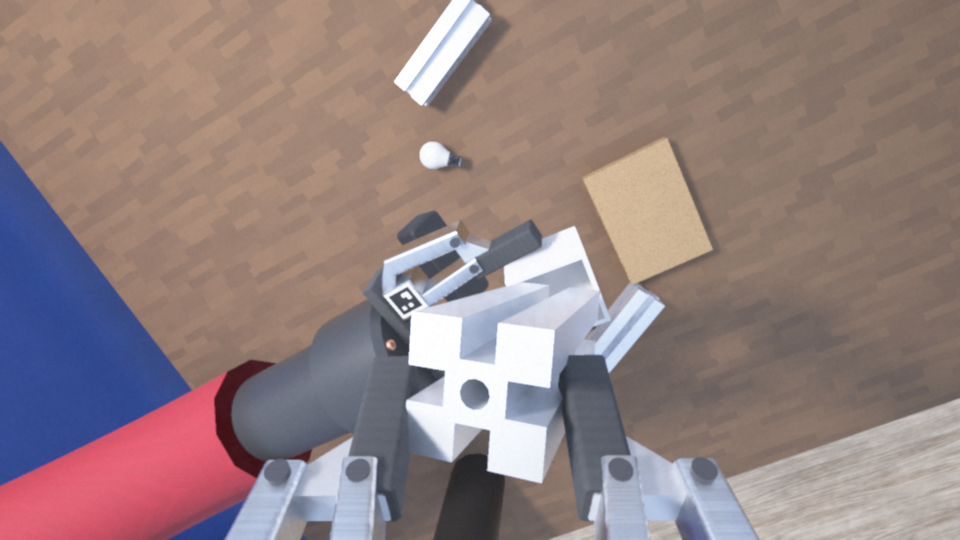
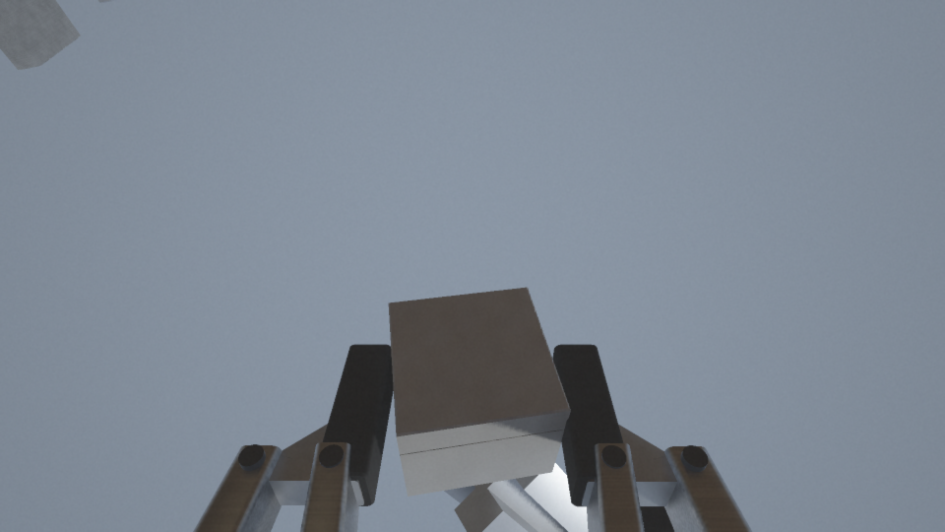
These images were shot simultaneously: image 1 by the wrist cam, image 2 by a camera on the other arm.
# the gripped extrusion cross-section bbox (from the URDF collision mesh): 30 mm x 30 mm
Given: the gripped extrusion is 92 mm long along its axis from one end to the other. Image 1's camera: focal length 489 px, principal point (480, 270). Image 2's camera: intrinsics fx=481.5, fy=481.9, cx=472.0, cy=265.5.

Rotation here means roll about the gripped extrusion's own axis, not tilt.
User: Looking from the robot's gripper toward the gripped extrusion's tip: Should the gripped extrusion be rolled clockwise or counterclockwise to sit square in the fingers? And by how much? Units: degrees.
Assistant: 5° counterclockwise
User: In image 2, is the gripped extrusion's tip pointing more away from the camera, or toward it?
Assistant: toward
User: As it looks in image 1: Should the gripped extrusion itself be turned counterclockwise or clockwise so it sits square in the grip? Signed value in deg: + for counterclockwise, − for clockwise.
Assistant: 5
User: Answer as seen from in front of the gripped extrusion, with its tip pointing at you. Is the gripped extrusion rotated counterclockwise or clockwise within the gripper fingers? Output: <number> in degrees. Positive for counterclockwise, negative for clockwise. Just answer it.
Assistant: 5
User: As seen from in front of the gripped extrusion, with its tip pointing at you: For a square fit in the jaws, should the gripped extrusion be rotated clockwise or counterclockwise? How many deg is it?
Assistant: 5° clockwise
